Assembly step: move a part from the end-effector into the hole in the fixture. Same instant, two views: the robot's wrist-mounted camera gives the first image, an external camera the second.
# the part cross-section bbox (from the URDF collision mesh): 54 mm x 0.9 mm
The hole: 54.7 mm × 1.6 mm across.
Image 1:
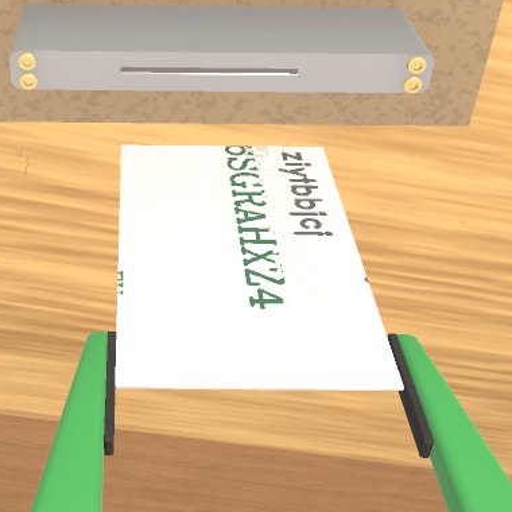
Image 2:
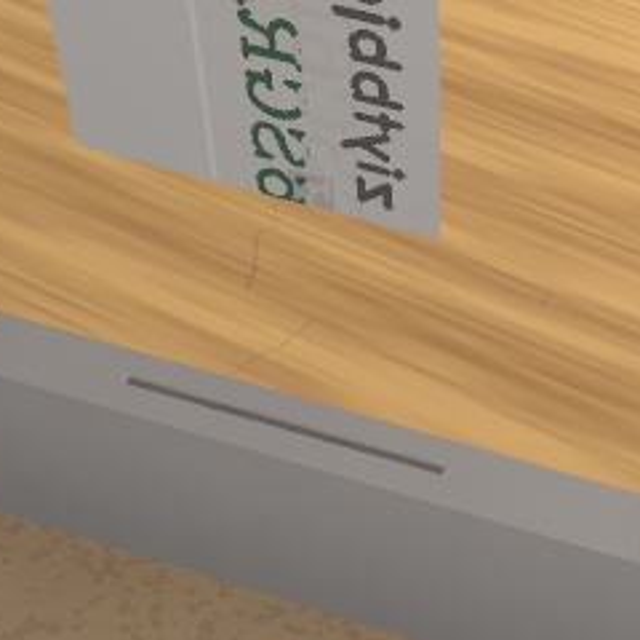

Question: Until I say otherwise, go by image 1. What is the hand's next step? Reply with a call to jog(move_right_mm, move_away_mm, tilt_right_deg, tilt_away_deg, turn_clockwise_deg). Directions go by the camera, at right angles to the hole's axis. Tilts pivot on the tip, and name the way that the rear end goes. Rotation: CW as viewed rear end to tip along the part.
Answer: jog(-0.2, 0.0, 0, 0, 0)

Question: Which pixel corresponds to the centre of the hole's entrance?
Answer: (209, 71)

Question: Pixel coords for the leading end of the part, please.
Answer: (221, 146)

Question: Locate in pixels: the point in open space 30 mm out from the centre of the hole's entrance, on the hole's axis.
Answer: (216, 119)

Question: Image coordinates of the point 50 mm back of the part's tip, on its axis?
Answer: (240, 265)

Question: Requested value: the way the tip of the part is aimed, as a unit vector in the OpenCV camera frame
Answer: [0.00, -0.59, 0.81]

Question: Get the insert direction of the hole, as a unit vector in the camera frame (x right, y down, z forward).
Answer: [0.00, -0.59, 0.81]

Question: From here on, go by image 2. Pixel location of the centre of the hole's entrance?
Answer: (281, 423)

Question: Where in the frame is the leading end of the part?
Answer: (255, 190)

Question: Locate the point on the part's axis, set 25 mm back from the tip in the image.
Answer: (236, 25)

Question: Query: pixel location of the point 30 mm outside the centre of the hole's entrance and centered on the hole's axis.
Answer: (264, 275)

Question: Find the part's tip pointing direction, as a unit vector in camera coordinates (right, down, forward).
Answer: [-0.03, 0.60, 0.80]

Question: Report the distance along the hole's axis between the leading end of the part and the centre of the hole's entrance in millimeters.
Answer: 45 mm

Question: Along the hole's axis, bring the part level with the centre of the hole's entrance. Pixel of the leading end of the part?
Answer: (282, 423)

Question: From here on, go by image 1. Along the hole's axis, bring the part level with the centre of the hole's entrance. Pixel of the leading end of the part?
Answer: (209, 71)
